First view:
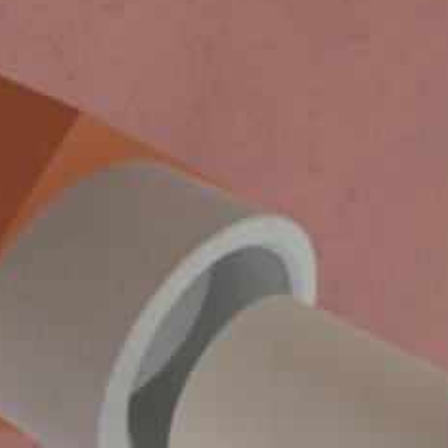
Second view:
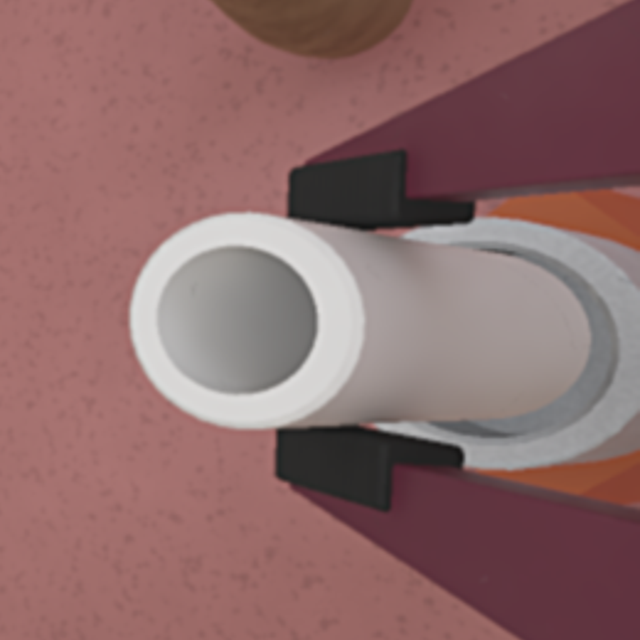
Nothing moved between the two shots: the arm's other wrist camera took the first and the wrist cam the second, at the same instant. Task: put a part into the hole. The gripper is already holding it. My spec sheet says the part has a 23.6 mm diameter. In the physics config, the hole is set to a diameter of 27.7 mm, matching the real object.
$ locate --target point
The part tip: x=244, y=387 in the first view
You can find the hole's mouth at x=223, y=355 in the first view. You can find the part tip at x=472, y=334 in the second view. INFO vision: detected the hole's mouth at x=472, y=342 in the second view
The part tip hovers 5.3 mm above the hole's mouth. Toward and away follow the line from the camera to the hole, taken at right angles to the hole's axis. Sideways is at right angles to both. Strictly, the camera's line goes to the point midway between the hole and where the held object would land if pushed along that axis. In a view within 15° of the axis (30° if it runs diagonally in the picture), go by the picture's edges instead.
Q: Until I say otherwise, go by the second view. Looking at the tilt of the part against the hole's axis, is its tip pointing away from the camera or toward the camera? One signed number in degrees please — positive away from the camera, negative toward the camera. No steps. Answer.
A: 0
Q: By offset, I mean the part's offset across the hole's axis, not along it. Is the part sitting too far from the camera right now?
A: No
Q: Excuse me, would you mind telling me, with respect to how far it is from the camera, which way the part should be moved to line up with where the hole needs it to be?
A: Farther from the camera
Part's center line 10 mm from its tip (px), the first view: x=306, y=422
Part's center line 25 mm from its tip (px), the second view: x=390, y=329
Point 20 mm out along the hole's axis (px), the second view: x=408, y=338
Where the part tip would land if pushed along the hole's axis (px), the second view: x=488, y=335
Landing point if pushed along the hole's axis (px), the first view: x=213, y=370
